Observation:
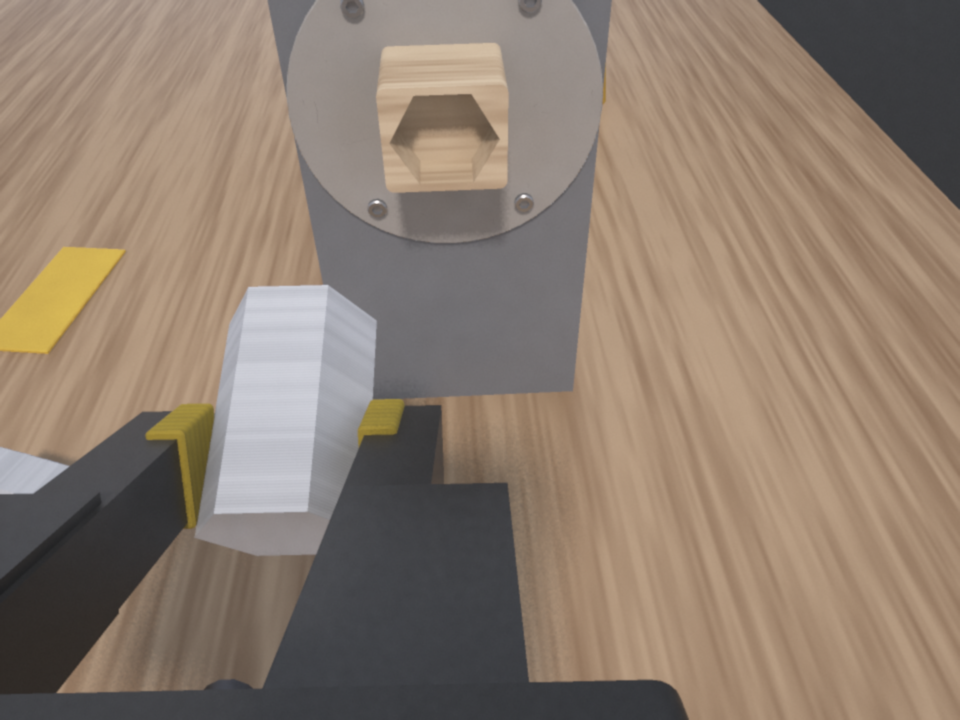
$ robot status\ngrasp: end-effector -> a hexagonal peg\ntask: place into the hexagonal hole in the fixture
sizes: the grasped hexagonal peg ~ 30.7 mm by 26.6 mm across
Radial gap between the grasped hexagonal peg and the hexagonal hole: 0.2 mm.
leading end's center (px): (303, 322)
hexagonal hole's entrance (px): (444, 141)
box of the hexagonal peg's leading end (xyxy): [231, 285, 373, 354]
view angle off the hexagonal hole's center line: 27°
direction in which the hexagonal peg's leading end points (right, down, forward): [-0.02, -0.87, 0.49]
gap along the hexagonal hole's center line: 74.6 mm
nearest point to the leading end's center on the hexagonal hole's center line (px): (449, 310)
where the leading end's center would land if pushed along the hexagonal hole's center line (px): (335, 150)
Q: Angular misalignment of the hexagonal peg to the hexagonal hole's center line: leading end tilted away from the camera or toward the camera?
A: toward
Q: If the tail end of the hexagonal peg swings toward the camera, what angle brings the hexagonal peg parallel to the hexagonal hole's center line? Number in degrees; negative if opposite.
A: +18
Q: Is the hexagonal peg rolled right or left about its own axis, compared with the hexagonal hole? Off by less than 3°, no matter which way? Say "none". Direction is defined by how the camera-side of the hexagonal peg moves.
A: none
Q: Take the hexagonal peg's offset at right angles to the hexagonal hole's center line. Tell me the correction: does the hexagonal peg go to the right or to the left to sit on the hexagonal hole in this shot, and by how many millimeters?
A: To the right, 29.9 millimeters
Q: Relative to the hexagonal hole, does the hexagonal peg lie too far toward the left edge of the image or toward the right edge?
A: It lies too far toward the left edge.
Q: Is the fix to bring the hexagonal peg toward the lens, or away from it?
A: Toward the lens, 6.7 mm.
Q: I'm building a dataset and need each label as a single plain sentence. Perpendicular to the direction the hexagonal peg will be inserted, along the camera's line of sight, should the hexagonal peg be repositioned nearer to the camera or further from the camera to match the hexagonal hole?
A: It should be repositioned nearer to the camera.
